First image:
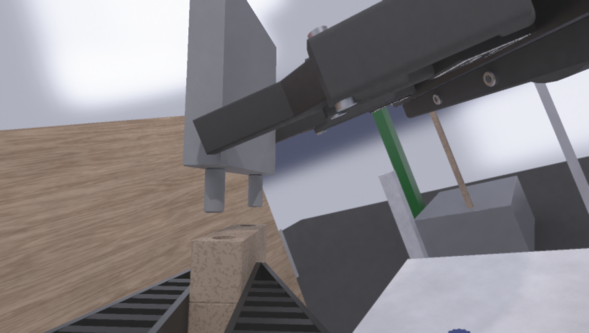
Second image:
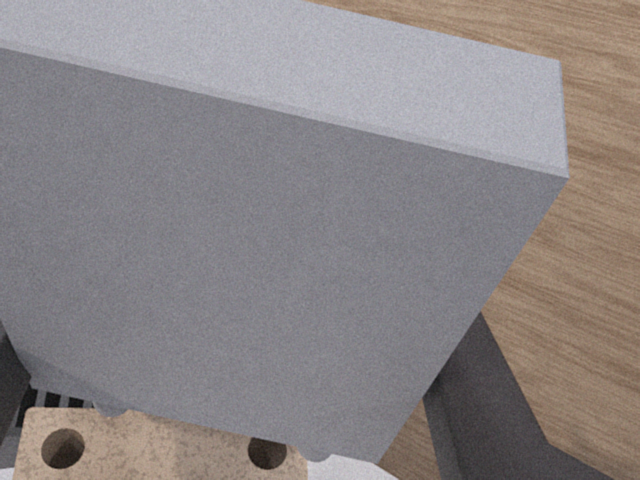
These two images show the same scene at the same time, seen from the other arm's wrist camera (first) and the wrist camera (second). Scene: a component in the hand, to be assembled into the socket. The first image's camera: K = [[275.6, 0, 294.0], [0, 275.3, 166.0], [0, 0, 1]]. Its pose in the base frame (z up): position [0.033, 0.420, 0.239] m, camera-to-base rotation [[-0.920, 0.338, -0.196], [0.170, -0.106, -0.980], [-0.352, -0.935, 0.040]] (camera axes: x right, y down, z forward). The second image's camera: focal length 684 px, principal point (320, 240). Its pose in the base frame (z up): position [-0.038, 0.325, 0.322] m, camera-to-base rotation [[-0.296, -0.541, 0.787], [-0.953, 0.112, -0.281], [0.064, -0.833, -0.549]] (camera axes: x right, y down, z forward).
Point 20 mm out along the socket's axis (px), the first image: (239, 172)
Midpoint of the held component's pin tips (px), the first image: (237, 209)
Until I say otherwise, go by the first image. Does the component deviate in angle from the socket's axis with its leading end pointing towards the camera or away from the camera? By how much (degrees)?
1° away
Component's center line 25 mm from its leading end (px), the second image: (219, 352)
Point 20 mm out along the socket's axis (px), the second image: (166, 402)
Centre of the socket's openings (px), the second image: (167, 449)
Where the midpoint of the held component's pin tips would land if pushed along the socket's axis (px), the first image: (237, 228)
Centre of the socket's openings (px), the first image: (238, 230)
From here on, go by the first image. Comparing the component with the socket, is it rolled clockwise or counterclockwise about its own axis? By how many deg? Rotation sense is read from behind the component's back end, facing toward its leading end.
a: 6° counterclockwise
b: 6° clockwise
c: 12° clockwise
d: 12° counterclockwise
c
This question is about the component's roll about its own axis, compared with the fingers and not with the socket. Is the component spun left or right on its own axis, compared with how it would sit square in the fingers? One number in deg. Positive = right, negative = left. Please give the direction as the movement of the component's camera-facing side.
-12
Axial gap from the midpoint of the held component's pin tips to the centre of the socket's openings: 7 mm
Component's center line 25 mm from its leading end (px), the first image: (239, 143)
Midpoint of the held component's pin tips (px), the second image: (214, 422)
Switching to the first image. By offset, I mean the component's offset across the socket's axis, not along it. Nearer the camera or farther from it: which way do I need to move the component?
Nearer the camera.
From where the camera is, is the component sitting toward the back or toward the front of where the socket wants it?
back
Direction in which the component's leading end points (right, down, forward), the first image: [0.00, 1.00, -0.09]
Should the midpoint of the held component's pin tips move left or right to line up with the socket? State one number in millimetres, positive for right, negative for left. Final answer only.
0
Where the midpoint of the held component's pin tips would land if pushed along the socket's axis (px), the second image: (212, 437)
